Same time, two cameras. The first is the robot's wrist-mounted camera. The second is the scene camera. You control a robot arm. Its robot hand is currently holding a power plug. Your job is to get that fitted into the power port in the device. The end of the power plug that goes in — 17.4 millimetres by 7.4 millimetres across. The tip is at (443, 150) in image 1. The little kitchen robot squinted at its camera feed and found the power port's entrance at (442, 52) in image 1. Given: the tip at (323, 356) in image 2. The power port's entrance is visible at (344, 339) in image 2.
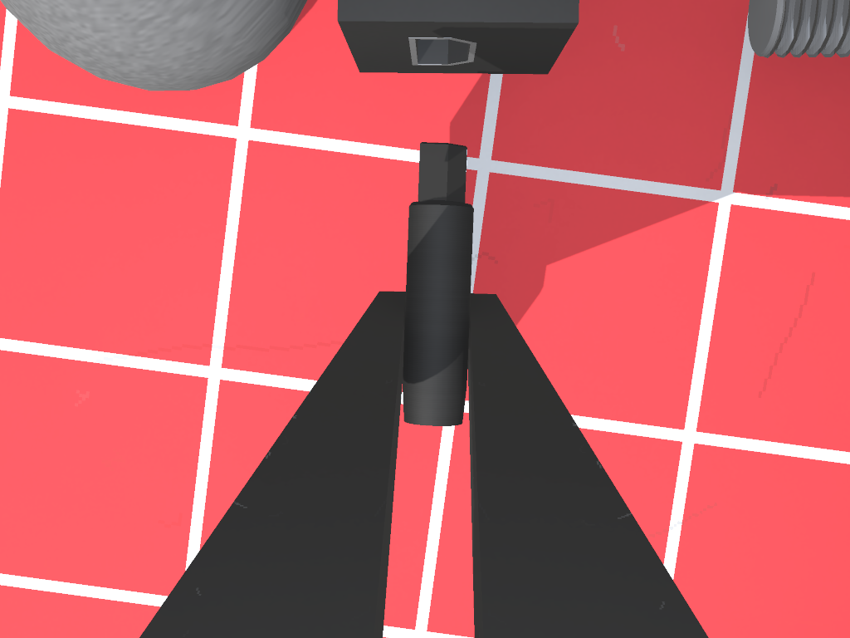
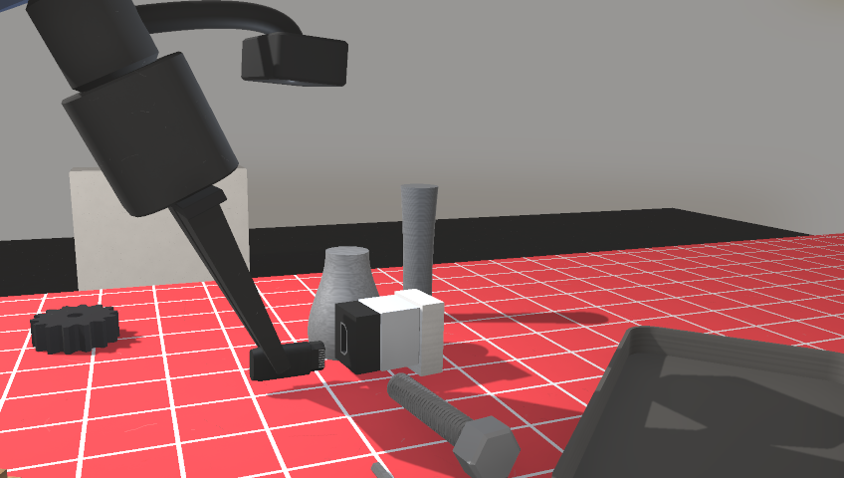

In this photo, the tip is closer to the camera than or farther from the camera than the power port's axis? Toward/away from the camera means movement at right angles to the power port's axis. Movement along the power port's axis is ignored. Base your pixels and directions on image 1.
farther
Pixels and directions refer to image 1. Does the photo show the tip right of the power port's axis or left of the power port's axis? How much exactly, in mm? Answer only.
right, 0.3 mm
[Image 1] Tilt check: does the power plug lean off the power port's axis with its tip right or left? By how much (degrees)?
right, 1°
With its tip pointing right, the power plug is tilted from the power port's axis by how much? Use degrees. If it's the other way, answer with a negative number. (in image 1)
1
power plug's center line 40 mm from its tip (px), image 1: (434, 394)
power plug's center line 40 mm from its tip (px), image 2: (258, 364)
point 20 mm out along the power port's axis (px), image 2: (313, 344)
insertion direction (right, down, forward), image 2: [0.87, -0.08, 0.48]
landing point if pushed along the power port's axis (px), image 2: (344, 352)
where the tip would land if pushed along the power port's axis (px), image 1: (444, 63)
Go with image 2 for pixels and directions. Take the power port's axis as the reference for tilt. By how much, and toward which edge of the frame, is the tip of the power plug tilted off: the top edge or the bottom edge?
2° toward the bottom edge
